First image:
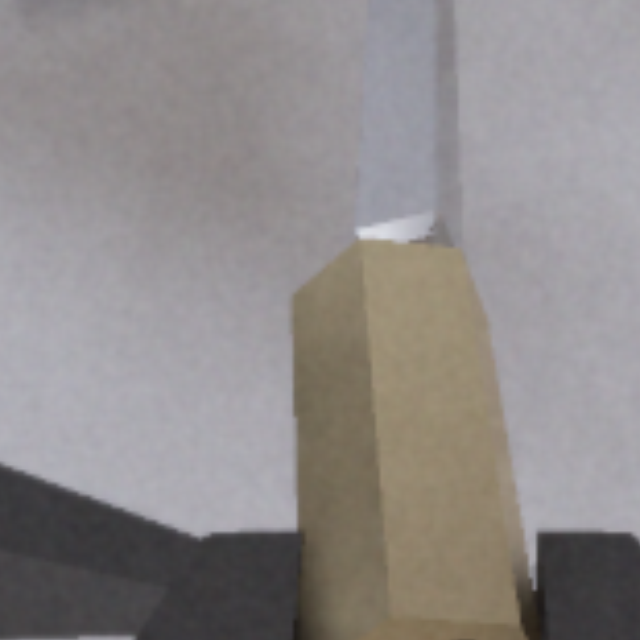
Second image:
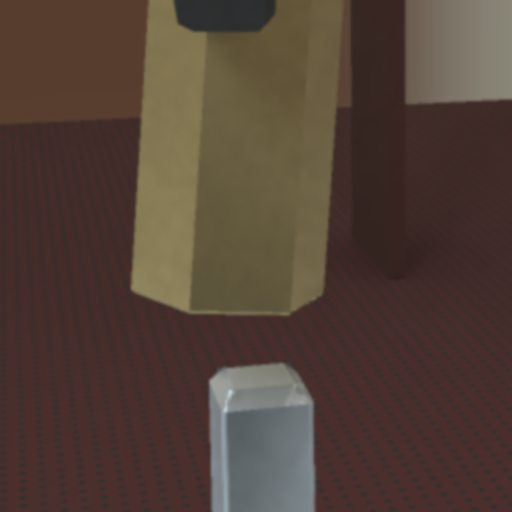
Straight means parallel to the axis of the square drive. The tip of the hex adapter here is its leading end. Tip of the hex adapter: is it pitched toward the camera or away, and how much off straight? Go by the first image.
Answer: Toward, 4.0°
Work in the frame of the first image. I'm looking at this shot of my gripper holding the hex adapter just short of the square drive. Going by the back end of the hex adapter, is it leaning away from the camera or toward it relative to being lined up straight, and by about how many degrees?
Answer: Away from the camera, 4.0°
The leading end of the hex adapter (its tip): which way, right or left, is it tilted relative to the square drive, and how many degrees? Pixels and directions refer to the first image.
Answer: Left, 5.1°
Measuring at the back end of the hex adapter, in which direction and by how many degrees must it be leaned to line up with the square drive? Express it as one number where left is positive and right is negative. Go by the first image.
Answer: +5.1°
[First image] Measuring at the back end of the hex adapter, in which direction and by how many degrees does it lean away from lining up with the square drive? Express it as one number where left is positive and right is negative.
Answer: -5.1°
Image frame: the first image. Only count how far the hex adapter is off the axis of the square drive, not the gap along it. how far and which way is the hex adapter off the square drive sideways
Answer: 2 mm left
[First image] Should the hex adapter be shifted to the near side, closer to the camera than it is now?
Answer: No
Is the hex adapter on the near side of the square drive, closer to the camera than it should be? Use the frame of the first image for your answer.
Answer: Yes
